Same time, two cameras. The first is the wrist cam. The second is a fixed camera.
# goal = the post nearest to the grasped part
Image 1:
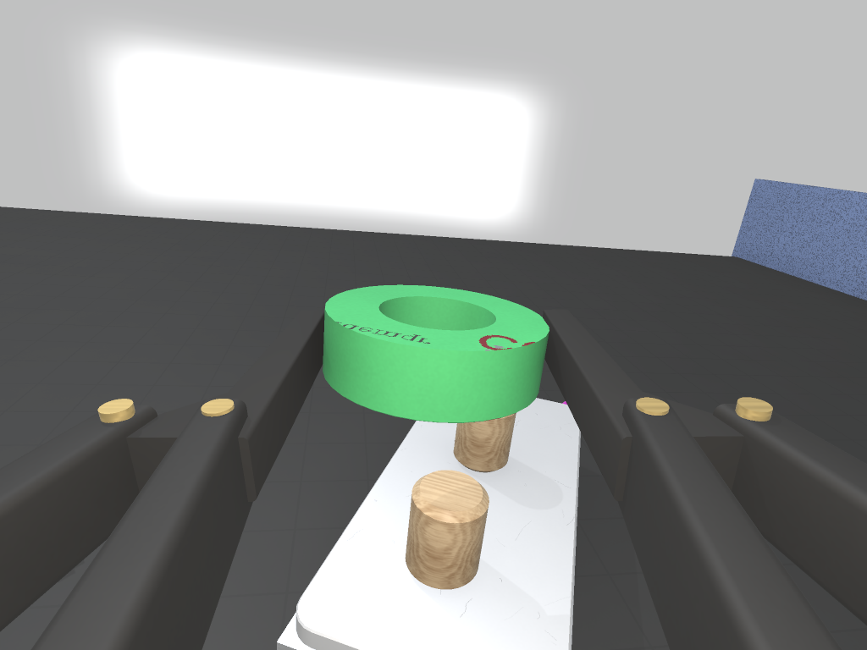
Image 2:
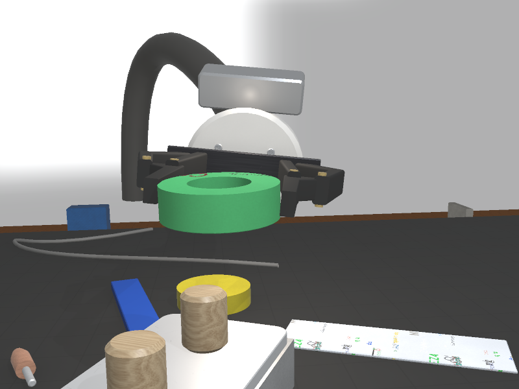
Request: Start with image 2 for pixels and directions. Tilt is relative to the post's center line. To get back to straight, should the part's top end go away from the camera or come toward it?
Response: Away
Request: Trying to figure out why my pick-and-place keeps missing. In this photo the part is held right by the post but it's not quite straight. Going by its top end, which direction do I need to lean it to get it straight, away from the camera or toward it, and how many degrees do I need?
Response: Away from the camera, 3.0°
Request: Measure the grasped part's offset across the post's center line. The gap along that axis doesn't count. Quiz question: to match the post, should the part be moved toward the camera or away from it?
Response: Away from it
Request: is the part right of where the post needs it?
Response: yes
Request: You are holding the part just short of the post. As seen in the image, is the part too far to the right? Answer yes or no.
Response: Yes
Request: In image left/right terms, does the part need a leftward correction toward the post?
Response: Yes
